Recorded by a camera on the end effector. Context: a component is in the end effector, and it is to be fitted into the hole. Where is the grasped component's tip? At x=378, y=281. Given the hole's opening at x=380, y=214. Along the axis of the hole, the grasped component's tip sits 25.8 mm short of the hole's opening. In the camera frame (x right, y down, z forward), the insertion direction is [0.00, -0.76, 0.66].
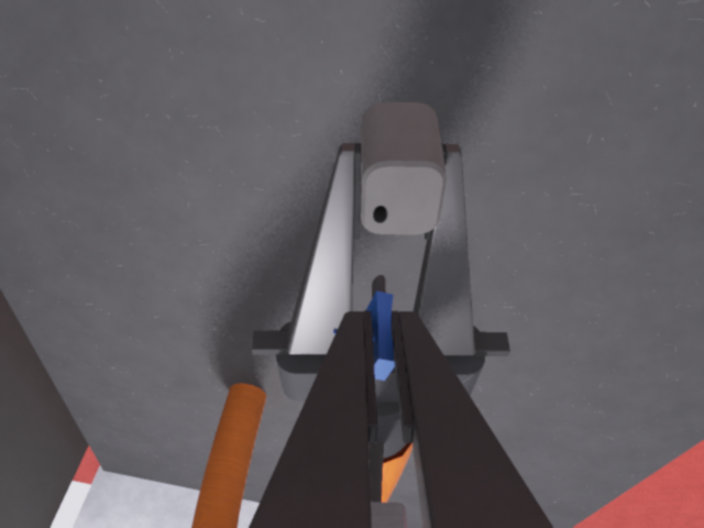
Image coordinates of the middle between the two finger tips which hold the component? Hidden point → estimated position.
x=380, y=317

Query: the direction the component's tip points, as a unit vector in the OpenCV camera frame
[0.00, -0.76, 0.66]

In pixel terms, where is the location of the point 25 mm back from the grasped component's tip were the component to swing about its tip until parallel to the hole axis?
x=381, y=359

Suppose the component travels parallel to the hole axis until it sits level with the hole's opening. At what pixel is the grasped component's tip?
x=376, y=216

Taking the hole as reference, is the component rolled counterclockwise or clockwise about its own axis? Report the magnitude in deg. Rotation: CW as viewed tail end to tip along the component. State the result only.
clockwise, 17°

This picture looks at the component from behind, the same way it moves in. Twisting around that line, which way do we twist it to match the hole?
Counterclockwise.

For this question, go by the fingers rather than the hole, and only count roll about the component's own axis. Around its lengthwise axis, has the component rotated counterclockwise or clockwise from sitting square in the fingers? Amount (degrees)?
clockwise, 17°

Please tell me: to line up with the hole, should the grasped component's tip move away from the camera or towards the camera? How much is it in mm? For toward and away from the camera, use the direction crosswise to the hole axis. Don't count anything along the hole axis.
towards, 1 mm

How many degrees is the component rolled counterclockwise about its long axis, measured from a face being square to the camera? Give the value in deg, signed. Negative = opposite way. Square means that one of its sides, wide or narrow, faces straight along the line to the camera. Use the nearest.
-21
